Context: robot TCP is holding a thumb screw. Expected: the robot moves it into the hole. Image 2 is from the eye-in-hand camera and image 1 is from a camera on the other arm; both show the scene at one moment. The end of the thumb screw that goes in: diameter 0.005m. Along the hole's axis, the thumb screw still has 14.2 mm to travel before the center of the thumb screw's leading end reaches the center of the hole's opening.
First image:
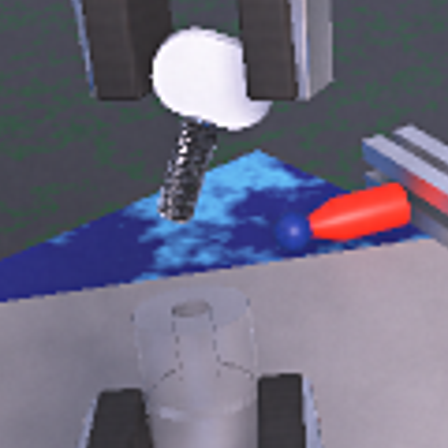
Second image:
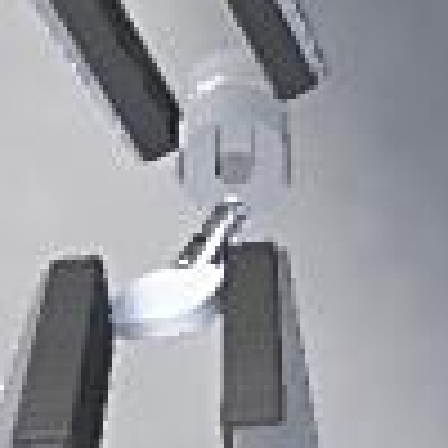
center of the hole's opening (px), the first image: (191, 308)
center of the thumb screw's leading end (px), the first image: (174, 214)
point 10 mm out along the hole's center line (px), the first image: (182, 241)
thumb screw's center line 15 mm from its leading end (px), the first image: (204, 113)
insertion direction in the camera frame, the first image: [0.08, 0.93, 0.36]
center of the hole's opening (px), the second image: (234, 168)
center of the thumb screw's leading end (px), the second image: (234, 213)
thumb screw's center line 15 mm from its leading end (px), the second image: (185, 280)
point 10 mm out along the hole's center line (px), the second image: (234, 205)
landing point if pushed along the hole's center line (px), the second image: (234, 160)
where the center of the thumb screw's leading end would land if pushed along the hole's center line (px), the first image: (187, 312)

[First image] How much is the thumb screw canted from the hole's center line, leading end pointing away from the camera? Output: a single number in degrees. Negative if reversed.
9.8

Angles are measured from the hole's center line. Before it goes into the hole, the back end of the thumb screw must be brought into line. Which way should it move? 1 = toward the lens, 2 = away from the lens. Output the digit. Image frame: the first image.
2

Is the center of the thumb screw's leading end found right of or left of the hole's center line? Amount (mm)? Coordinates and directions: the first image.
1 mm left

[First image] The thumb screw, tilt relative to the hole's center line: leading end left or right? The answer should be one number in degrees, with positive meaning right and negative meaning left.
-21.2

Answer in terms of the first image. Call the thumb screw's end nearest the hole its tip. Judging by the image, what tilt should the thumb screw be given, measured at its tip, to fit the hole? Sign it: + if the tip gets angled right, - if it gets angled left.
21.2°

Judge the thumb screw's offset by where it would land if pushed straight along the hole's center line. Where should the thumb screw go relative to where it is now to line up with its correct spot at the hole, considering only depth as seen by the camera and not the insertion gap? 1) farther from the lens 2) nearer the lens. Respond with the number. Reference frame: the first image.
1

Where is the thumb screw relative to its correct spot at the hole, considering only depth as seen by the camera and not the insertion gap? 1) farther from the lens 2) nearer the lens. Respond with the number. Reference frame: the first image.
2

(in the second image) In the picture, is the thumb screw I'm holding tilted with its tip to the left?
No

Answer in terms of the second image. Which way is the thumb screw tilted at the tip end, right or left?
Right
